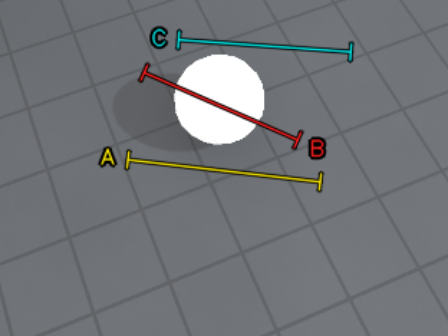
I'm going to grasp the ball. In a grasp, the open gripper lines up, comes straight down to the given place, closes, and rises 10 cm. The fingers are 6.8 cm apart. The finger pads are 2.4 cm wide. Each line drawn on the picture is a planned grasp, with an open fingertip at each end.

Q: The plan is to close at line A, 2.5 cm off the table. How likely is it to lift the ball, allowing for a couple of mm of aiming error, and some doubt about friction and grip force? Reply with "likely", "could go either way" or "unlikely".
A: unlikely
